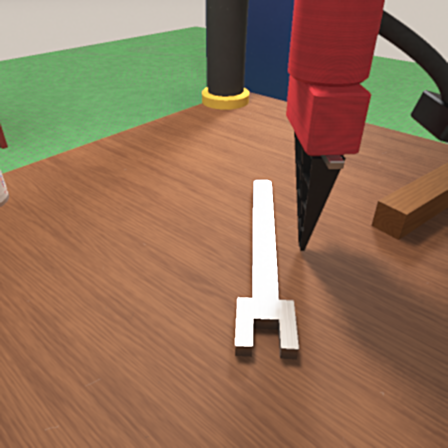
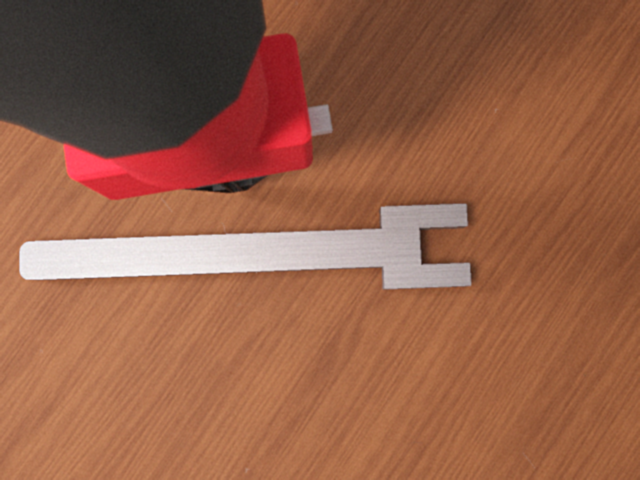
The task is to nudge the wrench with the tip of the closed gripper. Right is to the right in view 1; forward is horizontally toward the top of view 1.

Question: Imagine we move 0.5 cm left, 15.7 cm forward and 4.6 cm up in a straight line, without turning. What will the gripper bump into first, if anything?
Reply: Nothing
